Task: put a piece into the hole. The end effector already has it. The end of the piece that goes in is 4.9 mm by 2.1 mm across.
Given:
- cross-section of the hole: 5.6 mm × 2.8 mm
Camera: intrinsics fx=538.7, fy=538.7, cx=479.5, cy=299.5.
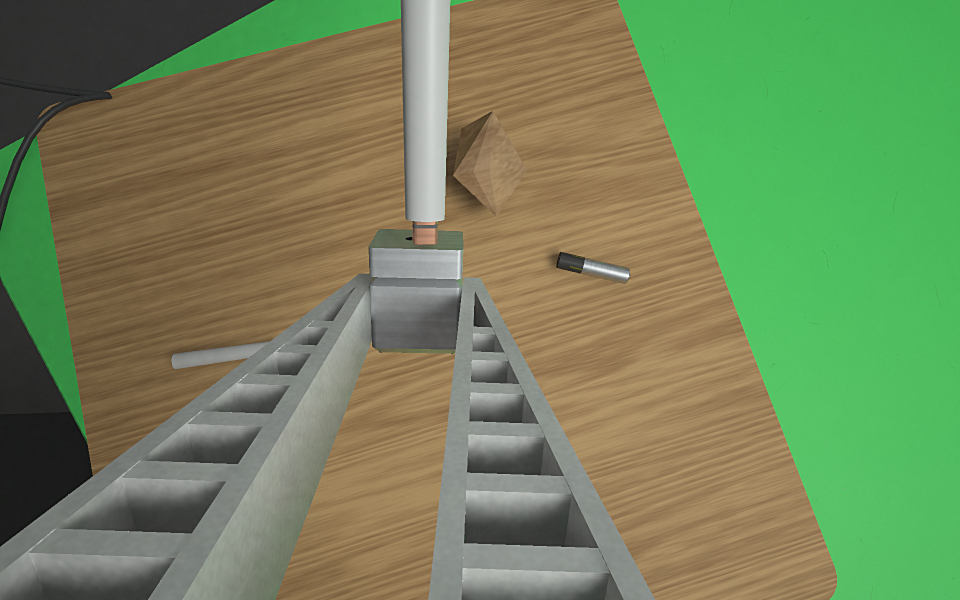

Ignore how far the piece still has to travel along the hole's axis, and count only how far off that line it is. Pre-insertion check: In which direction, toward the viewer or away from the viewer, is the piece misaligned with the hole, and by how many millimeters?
Toward the viewer, 6.1 mm
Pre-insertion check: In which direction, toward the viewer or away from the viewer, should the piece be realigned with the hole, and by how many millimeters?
Away from the viewer, 6.1 mm
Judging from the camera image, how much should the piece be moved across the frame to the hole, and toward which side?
1.3 mm toward the left
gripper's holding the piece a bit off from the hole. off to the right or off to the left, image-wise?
to the right
